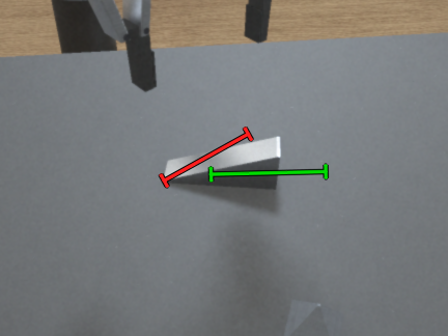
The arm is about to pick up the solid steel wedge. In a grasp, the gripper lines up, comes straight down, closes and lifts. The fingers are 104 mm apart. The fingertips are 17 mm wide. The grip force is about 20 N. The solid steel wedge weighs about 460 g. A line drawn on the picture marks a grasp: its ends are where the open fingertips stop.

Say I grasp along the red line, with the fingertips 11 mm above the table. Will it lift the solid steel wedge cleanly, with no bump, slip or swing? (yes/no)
no
